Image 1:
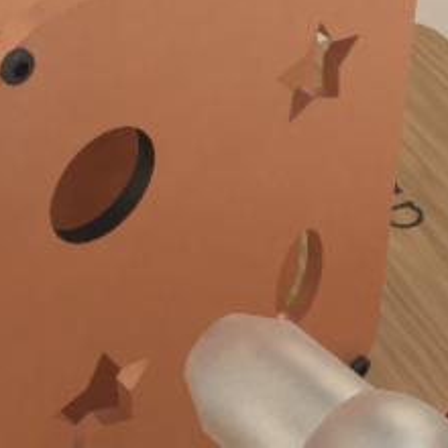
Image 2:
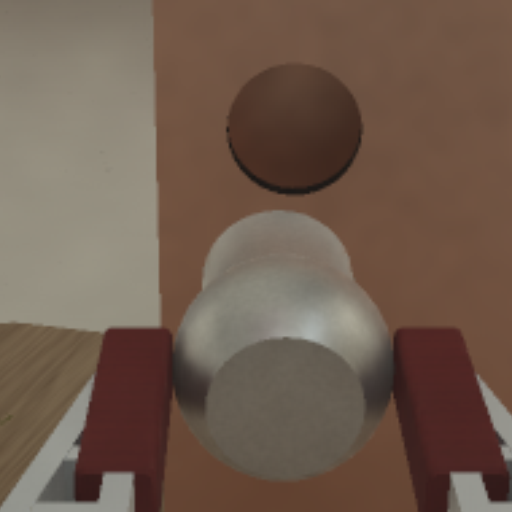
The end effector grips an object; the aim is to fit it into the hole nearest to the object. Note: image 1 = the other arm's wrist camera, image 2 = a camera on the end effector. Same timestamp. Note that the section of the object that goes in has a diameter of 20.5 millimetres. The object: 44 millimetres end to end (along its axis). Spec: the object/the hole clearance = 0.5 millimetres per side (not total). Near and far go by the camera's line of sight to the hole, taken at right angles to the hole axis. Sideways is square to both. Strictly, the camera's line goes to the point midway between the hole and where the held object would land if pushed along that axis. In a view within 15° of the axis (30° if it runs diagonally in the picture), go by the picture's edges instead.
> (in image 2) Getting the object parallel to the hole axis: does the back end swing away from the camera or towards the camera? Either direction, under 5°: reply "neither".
neither
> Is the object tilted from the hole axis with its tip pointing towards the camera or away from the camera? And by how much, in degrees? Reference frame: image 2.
2° towards
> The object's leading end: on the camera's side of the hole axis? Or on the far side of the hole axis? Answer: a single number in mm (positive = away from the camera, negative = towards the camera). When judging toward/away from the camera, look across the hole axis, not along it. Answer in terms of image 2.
11
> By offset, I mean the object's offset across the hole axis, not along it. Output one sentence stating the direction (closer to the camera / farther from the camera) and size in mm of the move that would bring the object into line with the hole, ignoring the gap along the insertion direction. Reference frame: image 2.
Move it 11 mm closer to the camera.
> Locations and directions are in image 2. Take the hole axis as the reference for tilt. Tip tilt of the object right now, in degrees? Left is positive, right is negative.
+2°
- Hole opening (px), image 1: x=103, y=185
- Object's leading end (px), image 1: x=216, y=349
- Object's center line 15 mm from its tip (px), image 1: x=288, y=410
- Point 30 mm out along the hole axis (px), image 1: x=232, y=290
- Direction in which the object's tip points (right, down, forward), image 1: [-0.66, -0.45, 0.60]
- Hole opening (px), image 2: x=294, y=130
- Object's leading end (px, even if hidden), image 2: x=276, y=260
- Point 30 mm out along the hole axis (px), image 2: x=294, y=186
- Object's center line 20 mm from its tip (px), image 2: x=279, y=319
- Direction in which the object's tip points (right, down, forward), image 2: [0.00, -0.42, 0.91]
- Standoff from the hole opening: 30 mm
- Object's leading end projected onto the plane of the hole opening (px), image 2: x=278, y=197
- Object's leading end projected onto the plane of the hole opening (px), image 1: x=92, y=244
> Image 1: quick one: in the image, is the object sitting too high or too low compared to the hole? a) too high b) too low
b
